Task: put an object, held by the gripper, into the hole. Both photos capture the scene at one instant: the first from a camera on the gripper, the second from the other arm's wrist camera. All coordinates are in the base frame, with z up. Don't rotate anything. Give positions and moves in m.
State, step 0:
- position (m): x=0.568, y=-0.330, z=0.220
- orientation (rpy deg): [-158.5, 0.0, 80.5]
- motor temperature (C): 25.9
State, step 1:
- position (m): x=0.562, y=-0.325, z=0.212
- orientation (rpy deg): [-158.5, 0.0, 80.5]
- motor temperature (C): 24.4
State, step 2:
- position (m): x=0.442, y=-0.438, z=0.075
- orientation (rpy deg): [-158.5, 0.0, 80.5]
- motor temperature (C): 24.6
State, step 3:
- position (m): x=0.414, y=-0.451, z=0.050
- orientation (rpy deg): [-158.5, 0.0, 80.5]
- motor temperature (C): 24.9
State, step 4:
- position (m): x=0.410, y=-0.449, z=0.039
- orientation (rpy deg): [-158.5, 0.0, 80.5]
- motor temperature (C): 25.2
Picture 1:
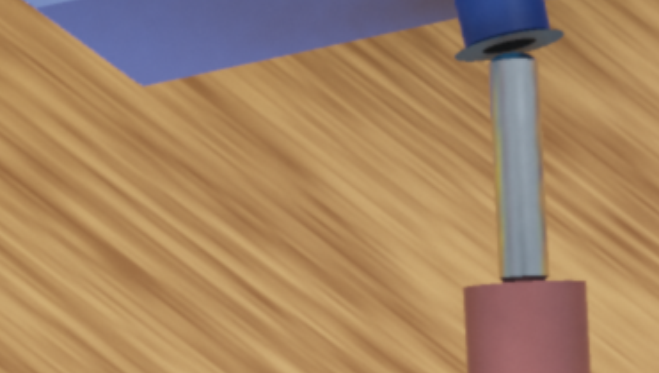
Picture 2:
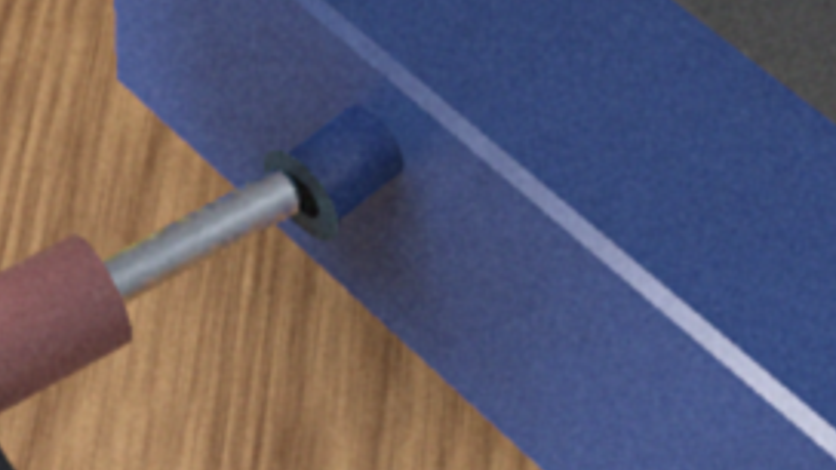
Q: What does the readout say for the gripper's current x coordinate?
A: 0.410
